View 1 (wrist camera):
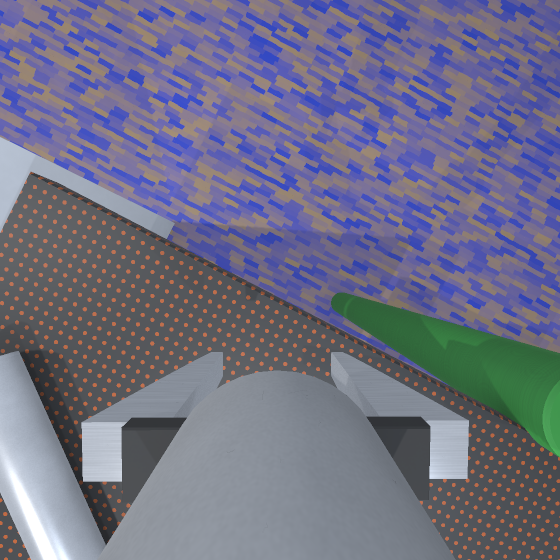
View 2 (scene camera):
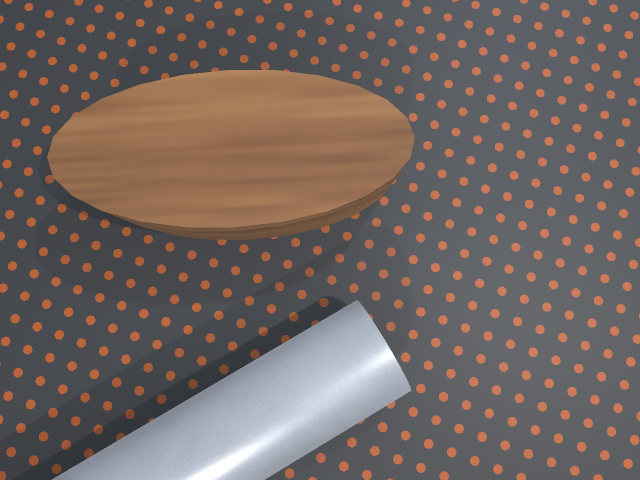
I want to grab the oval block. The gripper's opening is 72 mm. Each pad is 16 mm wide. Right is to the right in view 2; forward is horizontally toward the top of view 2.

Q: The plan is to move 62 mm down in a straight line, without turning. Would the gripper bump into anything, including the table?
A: Yes.
